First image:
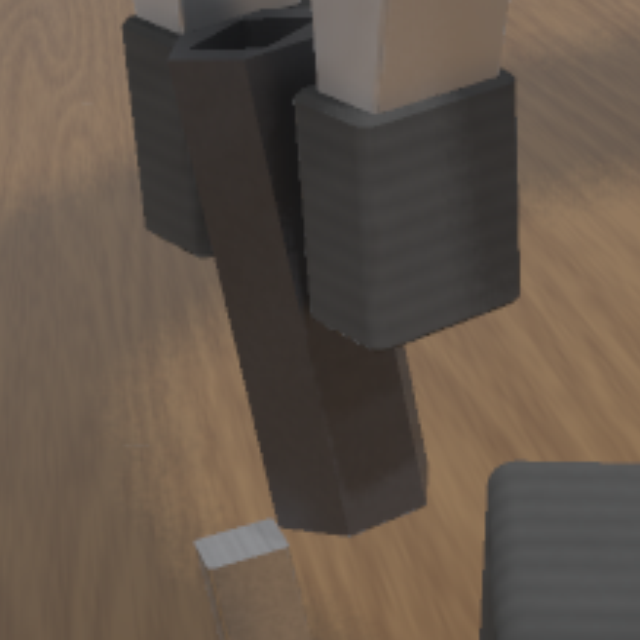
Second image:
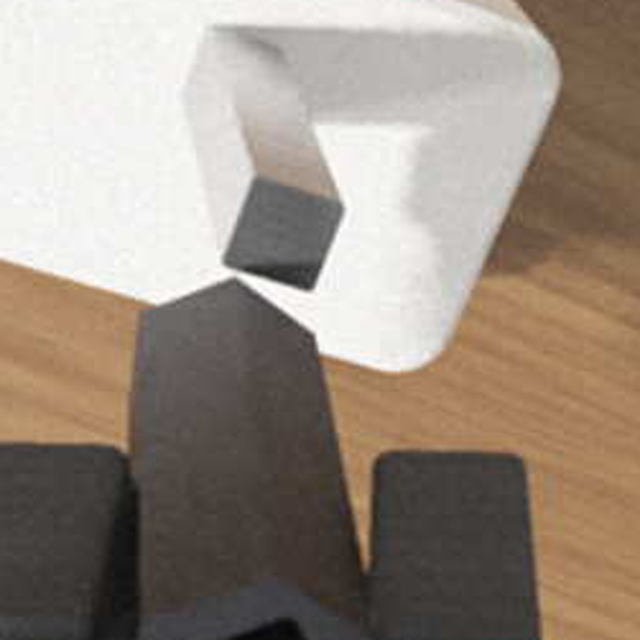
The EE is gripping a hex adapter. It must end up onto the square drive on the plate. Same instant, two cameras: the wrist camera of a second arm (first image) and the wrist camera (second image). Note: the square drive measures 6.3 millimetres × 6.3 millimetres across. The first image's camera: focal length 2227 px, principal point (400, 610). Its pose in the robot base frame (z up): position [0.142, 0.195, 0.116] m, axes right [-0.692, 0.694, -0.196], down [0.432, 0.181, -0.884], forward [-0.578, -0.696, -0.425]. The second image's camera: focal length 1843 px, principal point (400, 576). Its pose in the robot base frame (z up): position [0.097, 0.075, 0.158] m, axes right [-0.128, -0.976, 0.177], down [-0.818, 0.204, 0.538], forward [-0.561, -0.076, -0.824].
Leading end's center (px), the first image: (355, 499)
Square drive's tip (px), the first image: (240, 543)
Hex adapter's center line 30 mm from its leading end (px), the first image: (271, 116)
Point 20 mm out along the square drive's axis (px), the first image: (177, 293)
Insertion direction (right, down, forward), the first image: [0.20, 0.88, 0.43]
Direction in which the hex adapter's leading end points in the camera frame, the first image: [0.18, 0.86, 0.48]
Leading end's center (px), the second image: (221, 367)
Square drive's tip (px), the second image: (283, 236)
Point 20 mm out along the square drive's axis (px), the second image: (330, 382)
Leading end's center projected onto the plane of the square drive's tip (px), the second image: (219, 358)
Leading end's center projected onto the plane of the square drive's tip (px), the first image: (358, 514)
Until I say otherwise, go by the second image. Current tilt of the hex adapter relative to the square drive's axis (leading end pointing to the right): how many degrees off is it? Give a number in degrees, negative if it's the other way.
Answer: +3
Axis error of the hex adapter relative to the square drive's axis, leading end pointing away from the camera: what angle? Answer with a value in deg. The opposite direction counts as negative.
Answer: +2
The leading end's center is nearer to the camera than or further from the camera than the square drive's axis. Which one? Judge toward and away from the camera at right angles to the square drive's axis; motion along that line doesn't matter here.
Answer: Further
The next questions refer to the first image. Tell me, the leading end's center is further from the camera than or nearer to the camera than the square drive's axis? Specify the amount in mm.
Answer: Further, 0.2 mm
